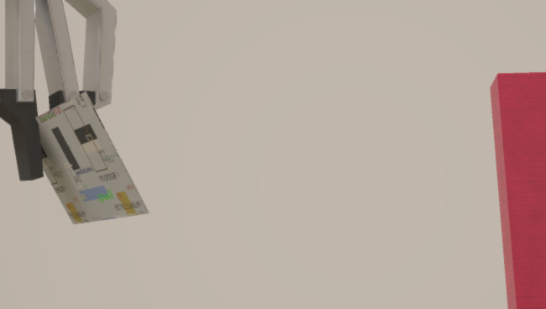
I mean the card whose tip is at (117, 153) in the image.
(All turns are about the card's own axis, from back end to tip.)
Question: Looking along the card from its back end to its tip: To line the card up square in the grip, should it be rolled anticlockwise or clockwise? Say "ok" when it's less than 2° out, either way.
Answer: anticlockwise
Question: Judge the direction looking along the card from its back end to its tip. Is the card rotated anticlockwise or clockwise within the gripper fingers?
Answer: clockwise
